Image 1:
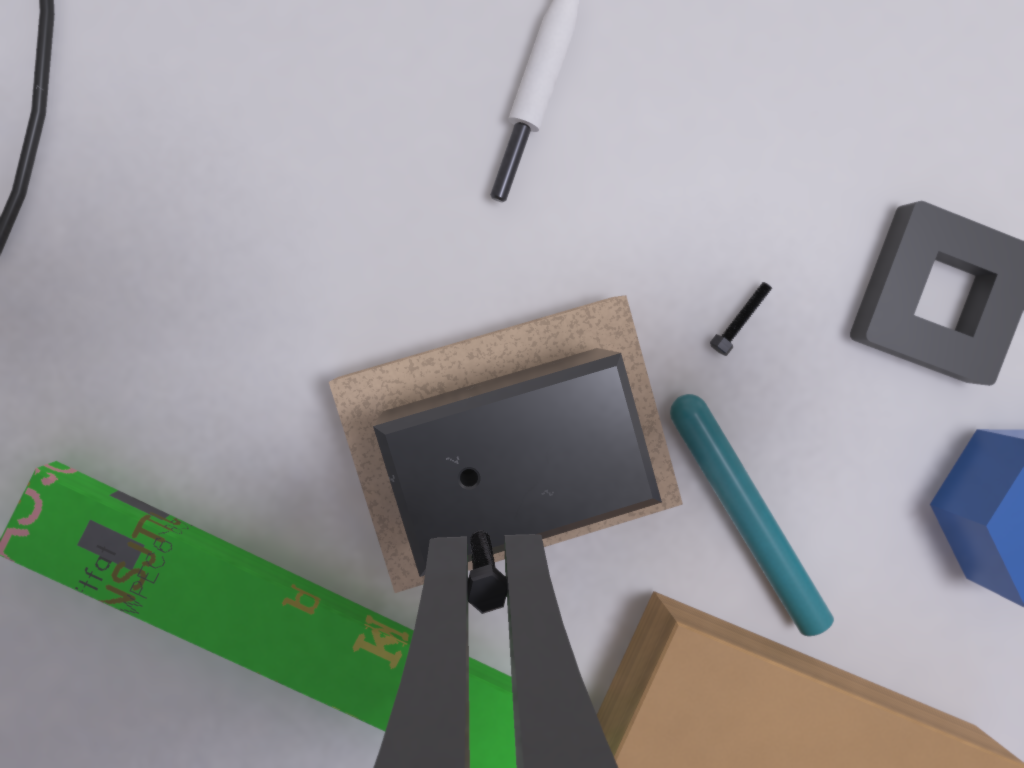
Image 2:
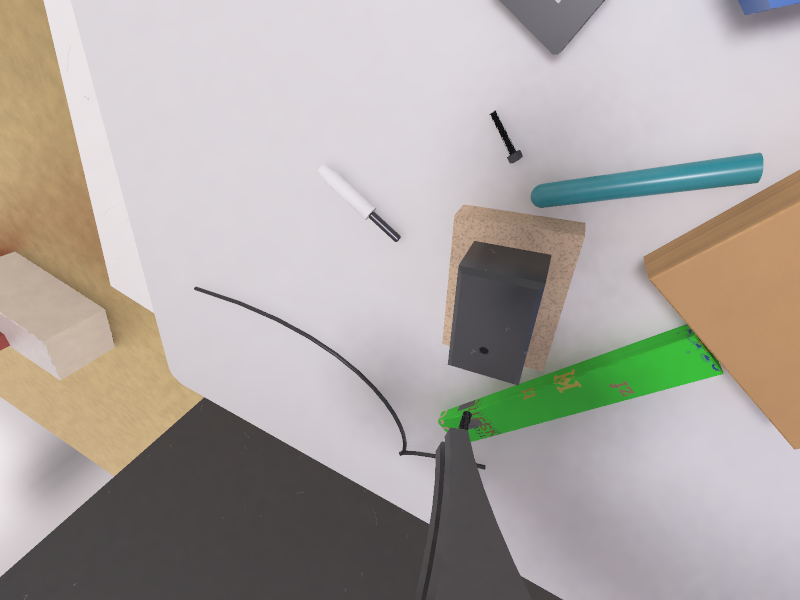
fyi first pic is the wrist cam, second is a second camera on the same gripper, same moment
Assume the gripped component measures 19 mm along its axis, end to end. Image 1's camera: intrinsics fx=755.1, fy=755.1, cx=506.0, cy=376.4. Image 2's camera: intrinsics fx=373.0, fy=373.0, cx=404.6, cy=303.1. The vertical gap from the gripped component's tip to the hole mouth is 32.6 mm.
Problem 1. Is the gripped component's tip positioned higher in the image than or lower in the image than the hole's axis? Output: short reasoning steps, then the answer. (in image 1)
Tip at x=480, y=539, hole at x=469, y=478
Gap along the axis ≈ 32.6 mm
Pushed straight in, it lands at x=472, y=488
Its miss has a component of 10.6 px toward the bottom of the picture
Scale that way ≈ 5.27 px/mm
Offset = 10.6 / 5.27 = 2.0 mm
So: Lower
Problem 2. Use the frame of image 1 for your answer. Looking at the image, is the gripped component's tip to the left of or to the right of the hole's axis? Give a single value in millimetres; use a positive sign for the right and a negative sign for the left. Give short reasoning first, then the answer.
Tip at x=480, y=539, hole at x=469, y=478
Gap along the axis ≈ 32.6 mm
Pushed straight in, it lands at x=472, y=488
Its miss has a component of 3.7 px to the right
Scale that way ≈ 5.35 px/mm
Offset = 3.7 / 5.35 = 0.7 mm
So: 0.7
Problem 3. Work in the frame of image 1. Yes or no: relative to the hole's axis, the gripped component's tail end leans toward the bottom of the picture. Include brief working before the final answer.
Tip at x=480, y=539
10 mm back along its center line: x=483, y=564
If it were straight, that would be at x=483, y=561
The difference has a component of 3.0 px toward the bottom of the picture
At about 7.46 px/mm, that's 3.0 / 7.46 = 0.4 mm
Its tail end leans asin(0.4 / 10) = 2° that way, so its tip points toward the top of the picture
So: Yes
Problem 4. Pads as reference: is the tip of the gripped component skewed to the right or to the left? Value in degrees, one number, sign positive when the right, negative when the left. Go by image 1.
-2
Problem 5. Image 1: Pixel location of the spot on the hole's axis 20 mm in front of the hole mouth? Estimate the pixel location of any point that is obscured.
x=472, y=504
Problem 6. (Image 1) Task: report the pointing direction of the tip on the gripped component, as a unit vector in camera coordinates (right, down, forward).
[-0.08, -0.12, 0.99]
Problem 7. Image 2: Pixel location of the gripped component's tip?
x=467, y=413
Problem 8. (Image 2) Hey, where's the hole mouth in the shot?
x=483, y=351
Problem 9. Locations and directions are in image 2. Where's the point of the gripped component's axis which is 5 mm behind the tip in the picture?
x=464, y=425
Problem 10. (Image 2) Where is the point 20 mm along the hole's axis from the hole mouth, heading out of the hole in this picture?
x=470, y=385
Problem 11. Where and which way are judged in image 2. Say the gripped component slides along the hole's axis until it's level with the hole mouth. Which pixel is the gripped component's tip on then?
x=489, y=352
